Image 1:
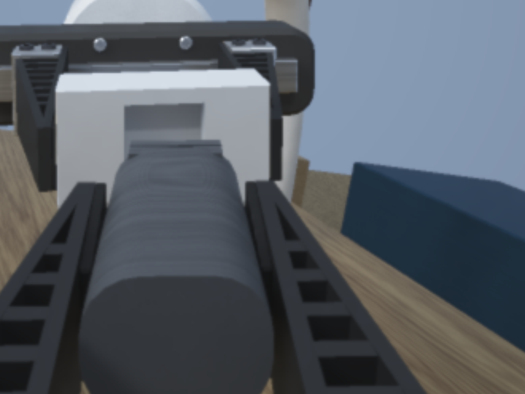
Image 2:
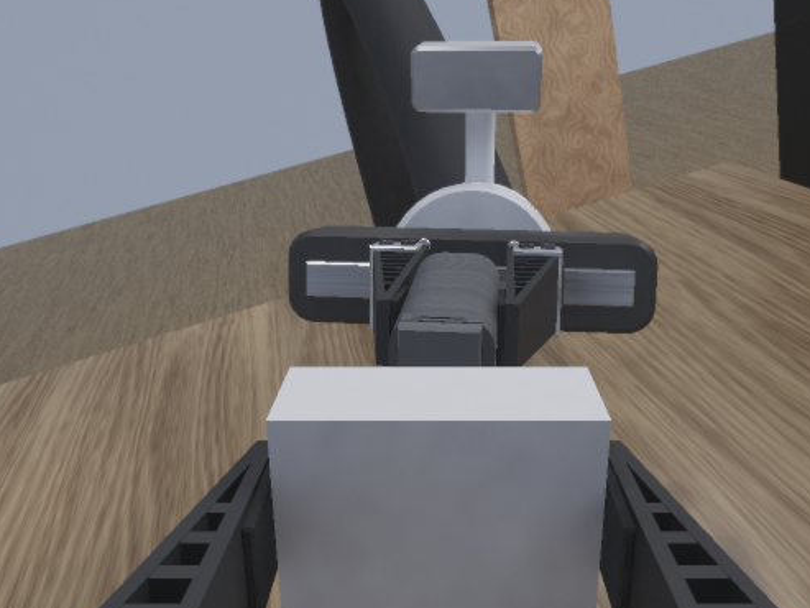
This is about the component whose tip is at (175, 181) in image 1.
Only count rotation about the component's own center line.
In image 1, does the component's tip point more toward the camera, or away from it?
away
